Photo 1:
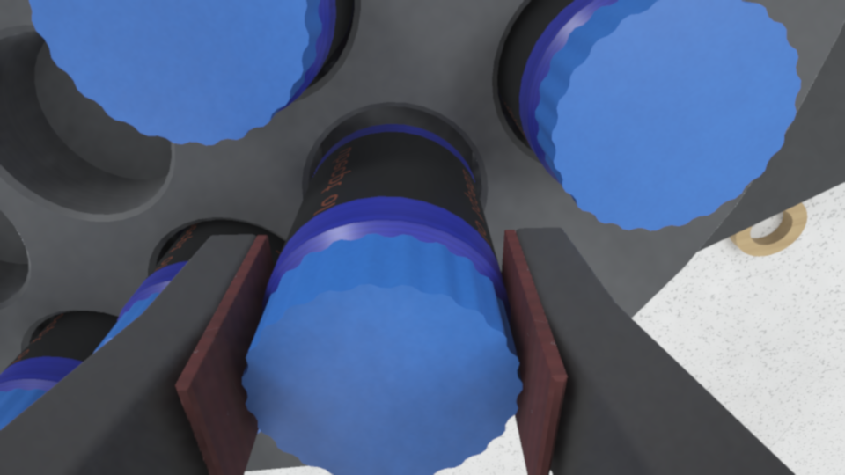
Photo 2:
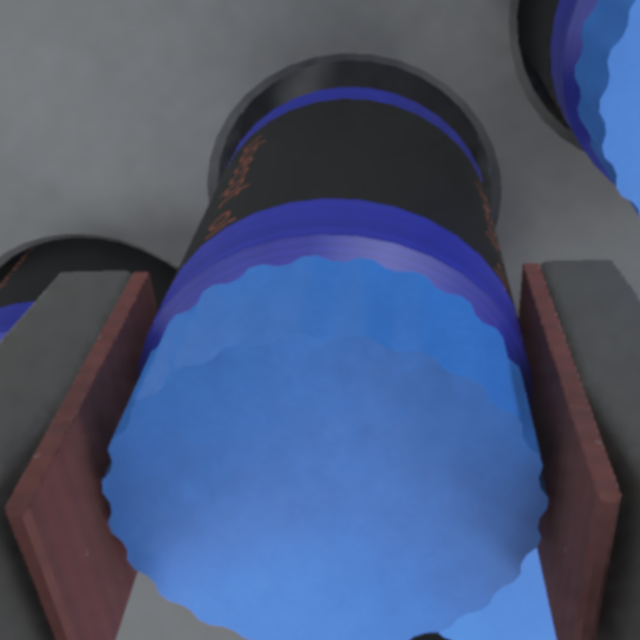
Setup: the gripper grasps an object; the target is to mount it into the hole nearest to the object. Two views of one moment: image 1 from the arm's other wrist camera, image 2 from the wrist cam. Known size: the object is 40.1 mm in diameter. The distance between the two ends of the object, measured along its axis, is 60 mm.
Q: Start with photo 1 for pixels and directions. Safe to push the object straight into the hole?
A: Yes. It's lined up and straight, so slide it straight in.
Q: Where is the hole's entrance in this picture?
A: (395, 194)
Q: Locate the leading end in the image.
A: (394, 201)
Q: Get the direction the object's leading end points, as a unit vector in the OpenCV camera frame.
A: [-0.02, -0.51, 0.86]
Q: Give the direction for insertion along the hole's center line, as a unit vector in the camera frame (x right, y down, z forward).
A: [-0.02, -0.50, 0.86]
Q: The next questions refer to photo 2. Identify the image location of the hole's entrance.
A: (354, 200)
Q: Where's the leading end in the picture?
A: (354, 211)
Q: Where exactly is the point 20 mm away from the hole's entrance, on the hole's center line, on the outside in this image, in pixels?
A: (349, 262)
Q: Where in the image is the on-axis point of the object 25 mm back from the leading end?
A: (346, 297)
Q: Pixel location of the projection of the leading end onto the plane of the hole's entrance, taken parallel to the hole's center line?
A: (355, 200)
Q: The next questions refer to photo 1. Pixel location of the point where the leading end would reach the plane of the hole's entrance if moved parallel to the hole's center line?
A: (394, 194)
